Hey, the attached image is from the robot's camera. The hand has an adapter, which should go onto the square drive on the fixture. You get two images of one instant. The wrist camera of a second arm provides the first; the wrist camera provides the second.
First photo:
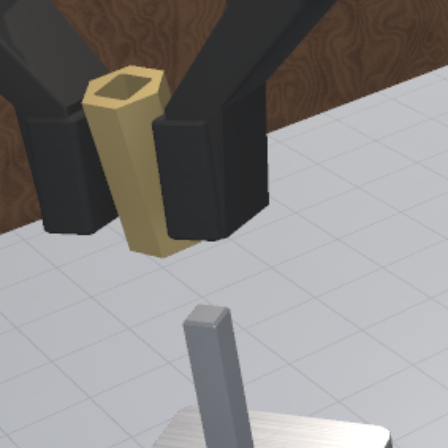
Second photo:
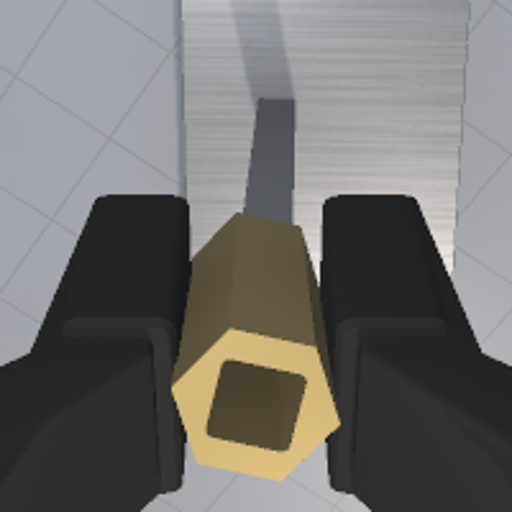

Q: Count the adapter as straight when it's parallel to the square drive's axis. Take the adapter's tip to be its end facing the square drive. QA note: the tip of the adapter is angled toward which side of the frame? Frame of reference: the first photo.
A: Right
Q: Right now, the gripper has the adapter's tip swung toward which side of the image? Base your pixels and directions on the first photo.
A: Right
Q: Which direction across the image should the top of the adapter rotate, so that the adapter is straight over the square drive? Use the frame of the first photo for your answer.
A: Right
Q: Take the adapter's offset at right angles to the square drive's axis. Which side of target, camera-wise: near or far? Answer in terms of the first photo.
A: Near.
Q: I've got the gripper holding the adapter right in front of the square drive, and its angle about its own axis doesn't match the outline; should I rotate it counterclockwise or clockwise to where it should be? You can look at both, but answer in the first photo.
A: Rotate it 13° counterclockwise.
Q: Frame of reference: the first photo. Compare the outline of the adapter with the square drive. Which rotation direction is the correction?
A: Counterclockwise
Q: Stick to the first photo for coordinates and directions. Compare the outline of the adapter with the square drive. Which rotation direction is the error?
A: Clockwise
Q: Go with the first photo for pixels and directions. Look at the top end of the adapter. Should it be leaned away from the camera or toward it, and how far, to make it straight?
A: Away from the camera, 4 degrees
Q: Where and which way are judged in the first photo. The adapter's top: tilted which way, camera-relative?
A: Toward the camera.
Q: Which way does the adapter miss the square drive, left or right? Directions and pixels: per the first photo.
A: left
